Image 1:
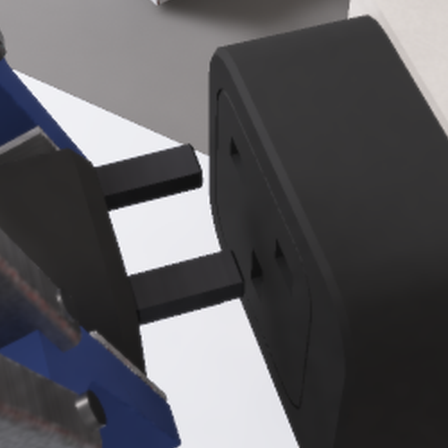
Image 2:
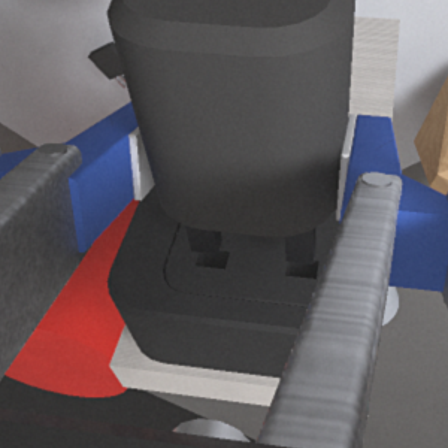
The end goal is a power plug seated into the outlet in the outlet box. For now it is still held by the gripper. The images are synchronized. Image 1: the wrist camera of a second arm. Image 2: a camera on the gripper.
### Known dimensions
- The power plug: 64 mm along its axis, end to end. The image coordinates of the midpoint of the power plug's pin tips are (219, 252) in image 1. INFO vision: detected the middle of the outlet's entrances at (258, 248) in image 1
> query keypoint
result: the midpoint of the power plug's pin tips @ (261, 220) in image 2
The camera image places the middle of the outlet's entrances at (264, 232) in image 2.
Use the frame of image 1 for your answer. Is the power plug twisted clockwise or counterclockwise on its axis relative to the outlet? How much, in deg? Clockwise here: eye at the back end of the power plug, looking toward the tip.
Counterclockwise, 0.6°
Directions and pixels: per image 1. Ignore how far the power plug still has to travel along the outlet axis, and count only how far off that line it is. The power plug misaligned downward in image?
No
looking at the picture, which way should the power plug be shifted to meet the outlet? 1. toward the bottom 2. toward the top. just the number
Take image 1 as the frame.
1
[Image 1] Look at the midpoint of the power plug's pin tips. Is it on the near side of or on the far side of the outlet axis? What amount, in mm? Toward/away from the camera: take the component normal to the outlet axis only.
Near side, 1 mm
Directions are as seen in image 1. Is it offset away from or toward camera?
Toward
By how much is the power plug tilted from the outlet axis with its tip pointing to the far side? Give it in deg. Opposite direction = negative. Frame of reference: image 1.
-2.4
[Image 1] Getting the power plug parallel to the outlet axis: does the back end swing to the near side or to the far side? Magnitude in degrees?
Near side, 2.4°
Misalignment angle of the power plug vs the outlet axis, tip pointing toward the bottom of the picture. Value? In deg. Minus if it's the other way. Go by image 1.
-0.4
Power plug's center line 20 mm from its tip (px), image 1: (98, 284)
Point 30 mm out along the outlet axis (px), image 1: (78, 294)
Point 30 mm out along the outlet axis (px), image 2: (252, 147)
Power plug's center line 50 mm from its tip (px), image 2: (243, 40)
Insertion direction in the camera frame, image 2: [0.02, 0.65, 0.76]
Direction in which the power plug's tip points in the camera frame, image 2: [0.00, 0.68, 0.74]
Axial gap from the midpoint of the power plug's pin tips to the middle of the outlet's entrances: 7 mm
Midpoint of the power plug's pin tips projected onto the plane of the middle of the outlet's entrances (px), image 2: (263, 236)
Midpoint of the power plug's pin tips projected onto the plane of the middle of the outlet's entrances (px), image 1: (258, 242)
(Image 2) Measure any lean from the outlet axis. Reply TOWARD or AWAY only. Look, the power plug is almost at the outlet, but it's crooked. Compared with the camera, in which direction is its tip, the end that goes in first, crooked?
TOWARD
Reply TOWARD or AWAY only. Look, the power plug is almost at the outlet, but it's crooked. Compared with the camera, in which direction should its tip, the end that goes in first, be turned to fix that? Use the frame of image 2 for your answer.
AWAY
